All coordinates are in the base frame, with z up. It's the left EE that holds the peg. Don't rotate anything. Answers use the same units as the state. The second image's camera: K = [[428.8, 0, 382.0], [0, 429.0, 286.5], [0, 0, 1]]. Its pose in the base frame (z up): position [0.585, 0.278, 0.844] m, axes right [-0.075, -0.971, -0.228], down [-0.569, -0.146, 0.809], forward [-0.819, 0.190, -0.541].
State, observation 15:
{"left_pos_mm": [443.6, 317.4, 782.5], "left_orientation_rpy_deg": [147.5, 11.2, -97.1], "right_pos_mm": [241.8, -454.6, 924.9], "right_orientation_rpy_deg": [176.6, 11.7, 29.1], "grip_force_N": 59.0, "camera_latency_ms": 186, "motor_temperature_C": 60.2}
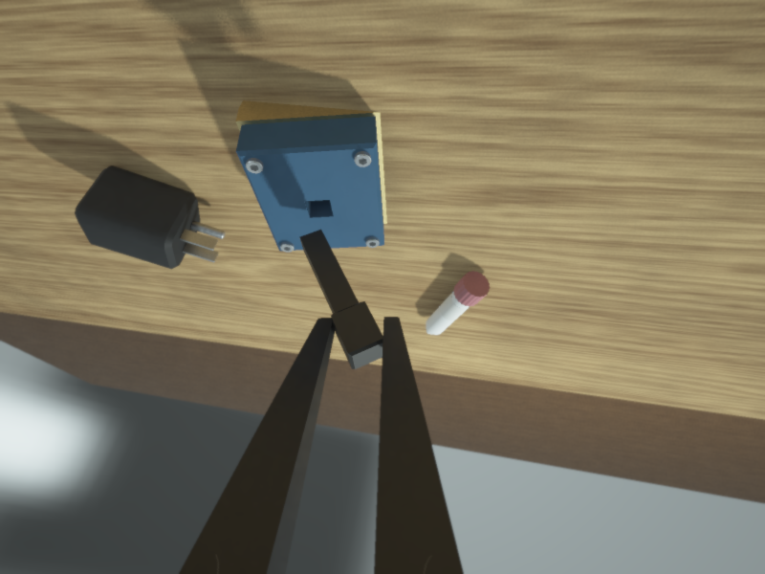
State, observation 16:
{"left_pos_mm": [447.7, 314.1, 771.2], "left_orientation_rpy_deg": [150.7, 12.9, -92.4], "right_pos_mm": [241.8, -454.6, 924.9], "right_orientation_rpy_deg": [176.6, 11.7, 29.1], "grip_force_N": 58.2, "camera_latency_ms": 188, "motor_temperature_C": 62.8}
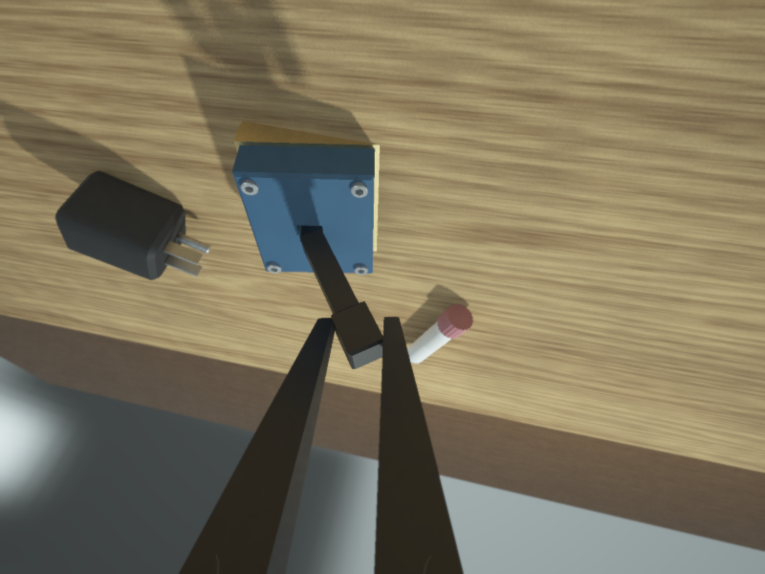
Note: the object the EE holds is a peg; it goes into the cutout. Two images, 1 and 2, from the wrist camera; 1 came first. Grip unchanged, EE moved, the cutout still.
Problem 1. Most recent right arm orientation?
[176.6, 11.7, 29.1]
